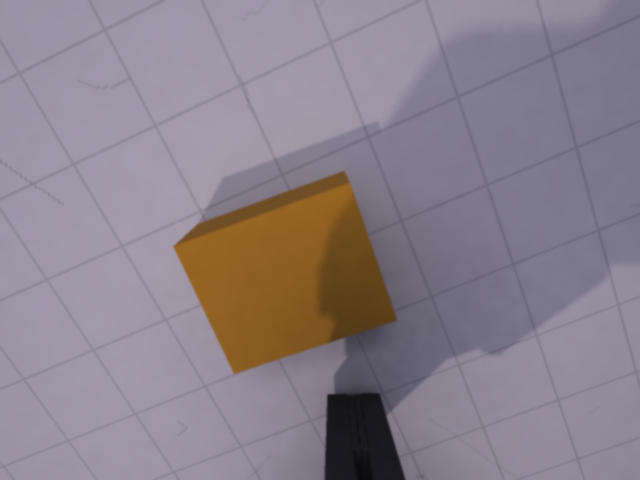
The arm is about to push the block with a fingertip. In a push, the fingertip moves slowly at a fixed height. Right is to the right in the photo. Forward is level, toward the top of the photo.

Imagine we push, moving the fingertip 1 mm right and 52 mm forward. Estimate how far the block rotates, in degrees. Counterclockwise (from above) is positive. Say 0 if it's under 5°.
30
